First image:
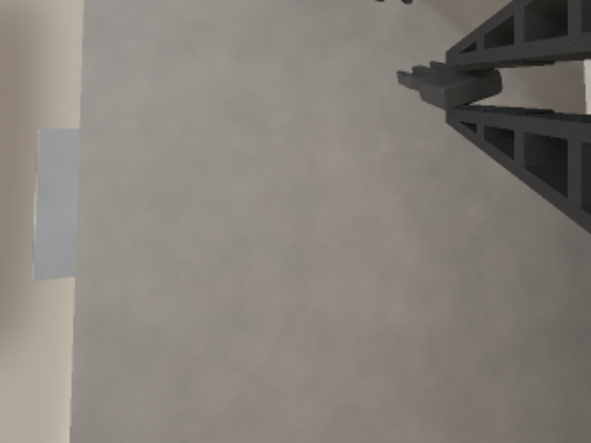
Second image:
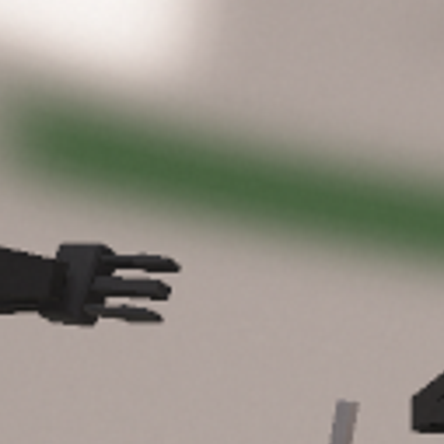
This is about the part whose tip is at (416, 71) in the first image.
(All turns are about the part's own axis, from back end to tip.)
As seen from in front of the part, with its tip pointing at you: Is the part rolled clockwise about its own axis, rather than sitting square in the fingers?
yes

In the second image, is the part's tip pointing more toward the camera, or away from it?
toward

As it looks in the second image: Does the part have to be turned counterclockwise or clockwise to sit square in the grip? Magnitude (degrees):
counterclockwise, 16.1 degrees

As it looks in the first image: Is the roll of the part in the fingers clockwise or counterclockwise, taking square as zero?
counterclockwise
